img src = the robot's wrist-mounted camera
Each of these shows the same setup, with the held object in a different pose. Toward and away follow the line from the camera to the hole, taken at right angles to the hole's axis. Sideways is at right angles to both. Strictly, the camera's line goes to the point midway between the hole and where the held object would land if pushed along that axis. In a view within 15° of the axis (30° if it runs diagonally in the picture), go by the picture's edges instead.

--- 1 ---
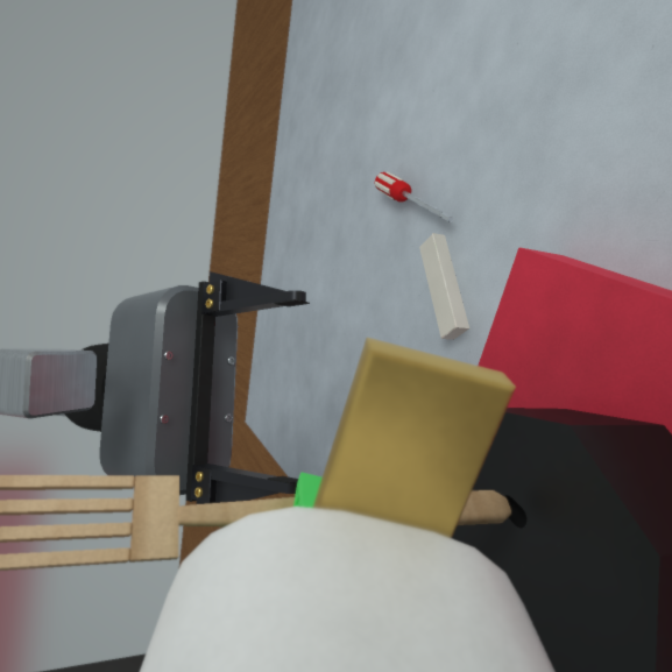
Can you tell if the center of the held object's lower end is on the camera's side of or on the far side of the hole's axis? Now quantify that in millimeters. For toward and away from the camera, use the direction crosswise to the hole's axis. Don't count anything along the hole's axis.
4 mm to the camera's side

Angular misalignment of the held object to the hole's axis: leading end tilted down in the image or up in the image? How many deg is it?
2 deg down

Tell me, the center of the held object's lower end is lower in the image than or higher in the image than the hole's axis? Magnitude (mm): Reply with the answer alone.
2 mm higher

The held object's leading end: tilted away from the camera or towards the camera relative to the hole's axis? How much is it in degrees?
2 deg away
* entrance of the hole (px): [513, 511]
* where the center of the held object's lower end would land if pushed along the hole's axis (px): [521, 505]
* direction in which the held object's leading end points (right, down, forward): [0.90, 0.13, 0.41]

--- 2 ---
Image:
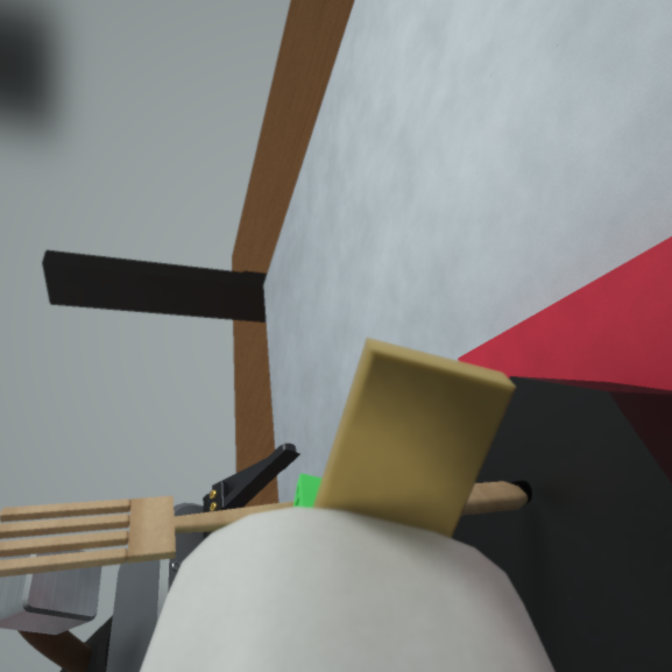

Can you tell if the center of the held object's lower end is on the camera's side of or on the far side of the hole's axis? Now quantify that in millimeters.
6 mm to the camera's side

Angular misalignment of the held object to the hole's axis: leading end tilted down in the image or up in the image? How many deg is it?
3 deg up

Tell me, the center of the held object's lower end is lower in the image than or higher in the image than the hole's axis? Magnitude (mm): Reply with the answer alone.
1 mm lower

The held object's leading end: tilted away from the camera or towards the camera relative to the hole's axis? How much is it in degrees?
0 deg
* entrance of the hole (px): [519, 492]
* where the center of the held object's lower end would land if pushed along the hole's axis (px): [532, 494]
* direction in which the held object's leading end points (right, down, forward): [0.95, 0.04, 0.32]
